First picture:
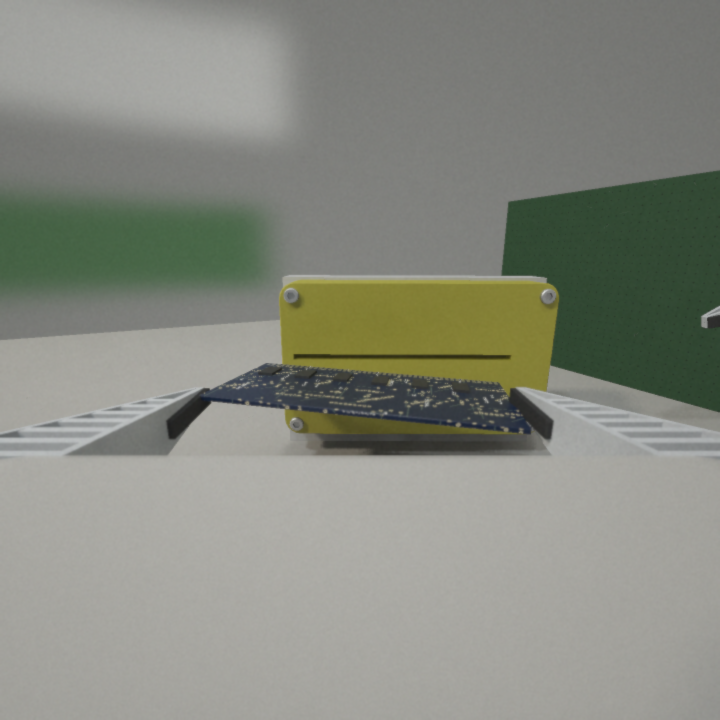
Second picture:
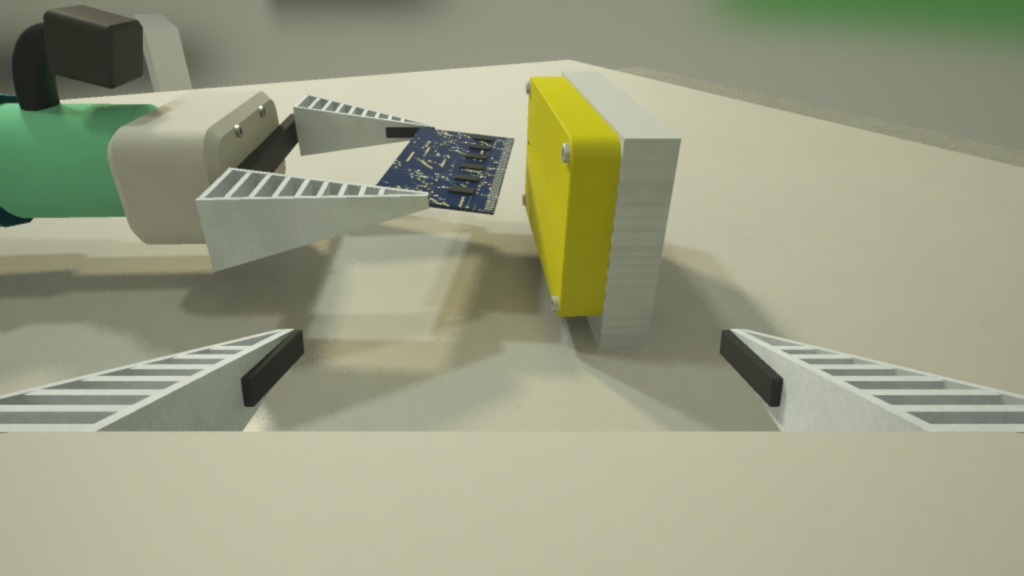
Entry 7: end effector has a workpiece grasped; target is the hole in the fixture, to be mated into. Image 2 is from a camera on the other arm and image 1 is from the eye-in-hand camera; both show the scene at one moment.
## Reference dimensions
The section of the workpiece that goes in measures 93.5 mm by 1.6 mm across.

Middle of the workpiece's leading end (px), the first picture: x=376, y=373
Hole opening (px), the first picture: x=402, y=357
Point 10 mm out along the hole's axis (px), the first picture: x=404, y=363
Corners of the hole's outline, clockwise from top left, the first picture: x=297, y=354, x=507, y=354, x=507, y=360, x=297, y=359
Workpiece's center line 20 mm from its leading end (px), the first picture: x=369, y=386
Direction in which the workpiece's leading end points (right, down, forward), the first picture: [0.17, -0.19, 0.97]
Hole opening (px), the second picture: x=540, y=172
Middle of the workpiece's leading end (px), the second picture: x=505, y=171
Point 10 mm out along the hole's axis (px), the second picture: x=517, y=172
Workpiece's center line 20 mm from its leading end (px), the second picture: x=462, y=165
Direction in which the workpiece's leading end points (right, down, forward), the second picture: [0.99, 0.12, -0.03]
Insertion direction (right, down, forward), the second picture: [1.00, -0.02, 0.09]
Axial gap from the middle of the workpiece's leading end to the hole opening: 14 mm
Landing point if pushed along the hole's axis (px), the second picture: x=536, y=170
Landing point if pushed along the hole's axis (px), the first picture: x=375, y=364
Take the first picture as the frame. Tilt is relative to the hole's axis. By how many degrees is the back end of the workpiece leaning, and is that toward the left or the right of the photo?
8.5°, toward the left.
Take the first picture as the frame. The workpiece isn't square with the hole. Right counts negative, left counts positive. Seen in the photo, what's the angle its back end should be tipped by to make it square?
-8.5°
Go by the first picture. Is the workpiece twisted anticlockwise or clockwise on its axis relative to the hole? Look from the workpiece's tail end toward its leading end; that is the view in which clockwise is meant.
Clockwise
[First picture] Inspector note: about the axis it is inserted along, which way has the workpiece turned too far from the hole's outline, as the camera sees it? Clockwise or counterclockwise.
clockwise
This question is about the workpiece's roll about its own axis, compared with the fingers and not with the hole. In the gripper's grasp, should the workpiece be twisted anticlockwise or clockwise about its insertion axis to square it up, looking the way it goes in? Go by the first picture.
Anticlockwise
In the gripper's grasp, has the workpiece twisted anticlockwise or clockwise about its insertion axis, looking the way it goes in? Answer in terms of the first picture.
Clockwise
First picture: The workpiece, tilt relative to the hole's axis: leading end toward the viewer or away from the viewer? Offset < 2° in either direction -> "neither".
Away
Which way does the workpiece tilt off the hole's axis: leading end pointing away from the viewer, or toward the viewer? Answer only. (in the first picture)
Away
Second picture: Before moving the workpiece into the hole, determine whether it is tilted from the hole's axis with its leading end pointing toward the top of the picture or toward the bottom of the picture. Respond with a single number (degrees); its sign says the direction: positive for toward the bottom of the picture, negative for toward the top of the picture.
7.0
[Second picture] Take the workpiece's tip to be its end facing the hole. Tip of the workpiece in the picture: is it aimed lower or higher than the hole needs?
lower
